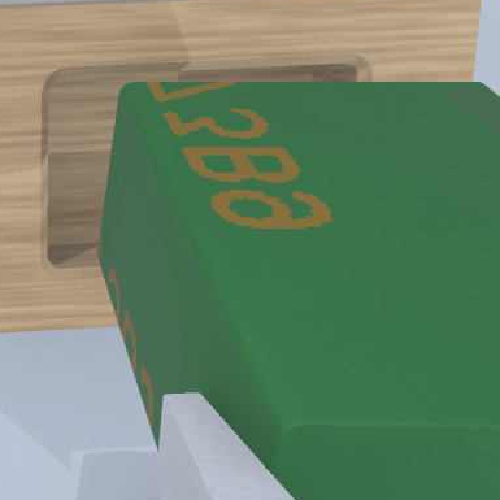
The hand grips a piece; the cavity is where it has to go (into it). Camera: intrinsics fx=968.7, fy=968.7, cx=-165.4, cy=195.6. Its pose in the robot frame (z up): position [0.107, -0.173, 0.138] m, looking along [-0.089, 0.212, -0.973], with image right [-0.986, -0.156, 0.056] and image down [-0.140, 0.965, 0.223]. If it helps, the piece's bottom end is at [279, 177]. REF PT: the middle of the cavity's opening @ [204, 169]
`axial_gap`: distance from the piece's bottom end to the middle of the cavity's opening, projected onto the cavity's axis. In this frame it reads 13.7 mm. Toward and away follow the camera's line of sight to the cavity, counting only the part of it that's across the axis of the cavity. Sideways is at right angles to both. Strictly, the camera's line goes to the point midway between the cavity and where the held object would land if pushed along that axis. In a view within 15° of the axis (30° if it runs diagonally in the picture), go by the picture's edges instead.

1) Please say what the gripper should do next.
Tilt the piece's rear end 19 deg toward the top of the picture, pivoting on its leading end. Shift the piece 2.7 mm toward the bottom of the picture and 2.1 mm to the near side. Then slide it straight in.

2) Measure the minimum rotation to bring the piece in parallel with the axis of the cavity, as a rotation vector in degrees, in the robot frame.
[19, -3, 0]

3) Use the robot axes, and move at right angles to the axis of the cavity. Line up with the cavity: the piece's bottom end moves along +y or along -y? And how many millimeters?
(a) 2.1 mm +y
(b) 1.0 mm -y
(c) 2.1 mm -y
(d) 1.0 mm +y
a

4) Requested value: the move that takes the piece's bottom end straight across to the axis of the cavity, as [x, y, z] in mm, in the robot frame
[2.7, 2.1, 0.0]

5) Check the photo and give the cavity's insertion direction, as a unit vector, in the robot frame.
[0.00, 0.00, -1.00]

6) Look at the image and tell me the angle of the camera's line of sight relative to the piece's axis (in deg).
36 deg

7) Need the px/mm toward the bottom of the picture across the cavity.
7.7

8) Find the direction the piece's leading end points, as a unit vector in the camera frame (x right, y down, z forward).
[0.06, -0.51, 0.86]

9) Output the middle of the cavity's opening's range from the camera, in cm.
13.8 cm

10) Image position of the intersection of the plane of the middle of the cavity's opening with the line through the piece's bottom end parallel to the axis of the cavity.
[227, 156]
